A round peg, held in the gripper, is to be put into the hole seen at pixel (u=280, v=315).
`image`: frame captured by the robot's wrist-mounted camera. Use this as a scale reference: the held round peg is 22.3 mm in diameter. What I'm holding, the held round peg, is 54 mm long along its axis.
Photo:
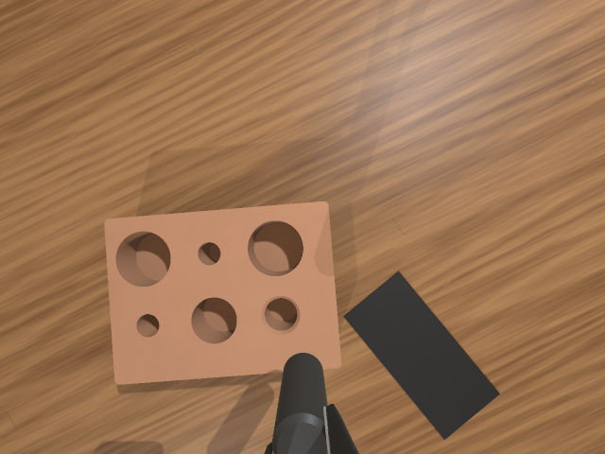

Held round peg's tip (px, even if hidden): (303, 371)
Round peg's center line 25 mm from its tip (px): (302, 398)
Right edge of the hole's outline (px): (296, 317)
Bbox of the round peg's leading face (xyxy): [287, 354, 319, 387]
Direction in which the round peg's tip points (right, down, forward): [0.01, 0.02, 1.00]
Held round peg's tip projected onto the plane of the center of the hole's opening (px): (303, 345)
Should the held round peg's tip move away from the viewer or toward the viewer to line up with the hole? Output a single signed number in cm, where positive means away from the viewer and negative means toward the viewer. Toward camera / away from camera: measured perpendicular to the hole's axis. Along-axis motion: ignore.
-1.85
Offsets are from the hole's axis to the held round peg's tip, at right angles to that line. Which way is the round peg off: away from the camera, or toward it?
away
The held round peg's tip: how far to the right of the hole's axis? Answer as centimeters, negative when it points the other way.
1.83
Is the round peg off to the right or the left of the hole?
It's off to the right.
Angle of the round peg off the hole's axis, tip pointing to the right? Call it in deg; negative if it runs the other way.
0
